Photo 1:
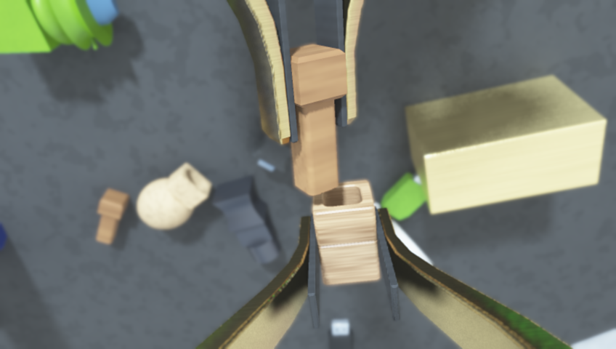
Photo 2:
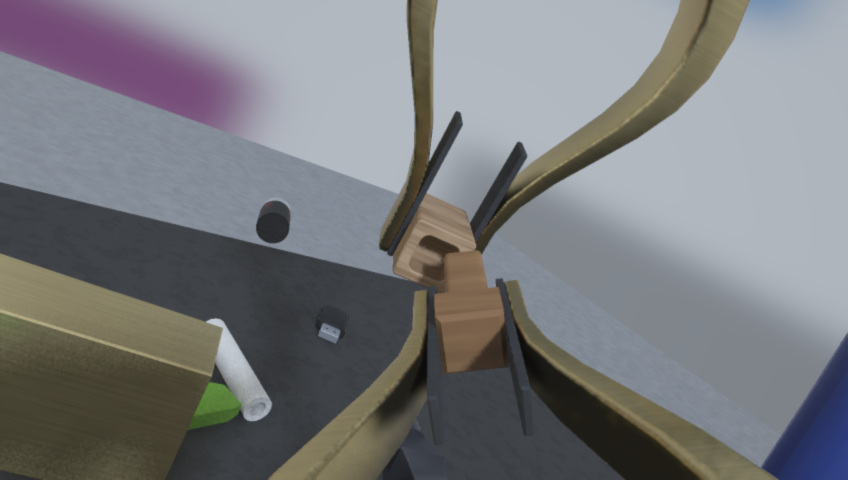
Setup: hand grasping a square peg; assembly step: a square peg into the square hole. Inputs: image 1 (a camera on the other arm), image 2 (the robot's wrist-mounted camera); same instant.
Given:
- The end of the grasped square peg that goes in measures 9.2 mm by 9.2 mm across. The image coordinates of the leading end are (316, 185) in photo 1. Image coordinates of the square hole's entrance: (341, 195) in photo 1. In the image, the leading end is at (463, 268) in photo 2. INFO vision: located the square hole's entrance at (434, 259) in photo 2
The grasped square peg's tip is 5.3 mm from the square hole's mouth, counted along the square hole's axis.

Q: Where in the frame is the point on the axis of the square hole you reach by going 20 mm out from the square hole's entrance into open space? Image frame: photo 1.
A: (334, 126)
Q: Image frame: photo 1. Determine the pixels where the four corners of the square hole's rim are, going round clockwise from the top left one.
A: (322, 188), (359, 184), (362, 202), (323, 207)
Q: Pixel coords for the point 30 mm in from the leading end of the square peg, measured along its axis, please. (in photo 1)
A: (307, 71)
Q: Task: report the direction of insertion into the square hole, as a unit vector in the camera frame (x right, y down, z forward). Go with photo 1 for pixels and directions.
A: [0.12, 0.90, 0.43]
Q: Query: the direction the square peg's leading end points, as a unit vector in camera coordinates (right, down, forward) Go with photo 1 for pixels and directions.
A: [0.07, 0.90, 0.43]
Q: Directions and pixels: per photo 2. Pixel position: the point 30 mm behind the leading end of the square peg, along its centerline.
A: (471, 331)
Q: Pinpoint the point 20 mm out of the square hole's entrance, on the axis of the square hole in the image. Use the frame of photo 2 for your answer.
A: (438, 297)
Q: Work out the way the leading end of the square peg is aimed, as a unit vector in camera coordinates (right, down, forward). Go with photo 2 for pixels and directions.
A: [0.00, -0.36, 0.93]
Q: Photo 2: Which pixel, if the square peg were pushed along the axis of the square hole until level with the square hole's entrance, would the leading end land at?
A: (461, 259)
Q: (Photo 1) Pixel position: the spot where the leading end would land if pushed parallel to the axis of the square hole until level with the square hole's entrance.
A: (319, 203)
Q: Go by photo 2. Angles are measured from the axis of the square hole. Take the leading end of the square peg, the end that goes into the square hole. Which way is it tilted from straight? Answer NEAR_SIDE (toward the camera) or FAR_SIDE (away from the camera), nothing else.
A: FAR_SIDE
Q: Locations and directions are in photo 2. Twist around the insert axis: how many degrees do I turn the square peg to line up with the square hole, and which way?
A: 34°, clockwise
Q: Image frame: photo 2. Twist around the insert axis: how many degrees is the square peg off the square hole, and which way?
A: 34°, counterclockwise
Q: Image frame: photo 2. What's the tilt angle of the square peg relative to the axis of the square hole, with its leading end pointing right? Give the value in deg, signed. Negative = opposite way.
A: 2
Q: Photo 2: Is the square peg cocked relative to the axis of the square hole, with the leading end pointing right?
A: Yes
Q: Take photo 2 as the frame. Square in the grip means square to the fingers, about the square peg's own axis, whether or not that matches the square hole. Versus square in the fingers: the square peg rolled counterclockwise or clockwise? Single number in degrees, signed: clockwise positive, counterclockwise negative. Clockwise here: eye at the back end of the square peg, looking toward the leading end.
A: 0
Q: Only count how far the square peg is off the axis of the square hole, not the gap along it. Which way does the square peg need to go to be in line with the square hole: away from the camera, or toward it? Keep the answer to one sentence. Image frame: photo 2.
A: It needs to go toward the camera.
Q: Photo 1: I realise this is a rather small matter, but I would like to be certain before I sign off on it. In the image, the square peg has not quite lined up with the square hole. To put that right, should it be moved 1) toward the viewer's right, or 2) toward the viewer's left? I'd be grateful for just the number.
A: 1
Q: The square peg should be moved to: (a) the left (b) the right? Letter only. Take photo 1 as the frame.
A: b
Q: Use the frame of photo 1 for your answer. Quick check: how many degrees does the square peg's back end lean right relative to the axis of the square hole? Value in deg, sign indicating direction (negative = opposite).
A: 3
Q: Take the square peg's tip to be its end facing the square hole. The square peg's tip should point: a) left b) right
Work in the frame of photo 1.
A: b
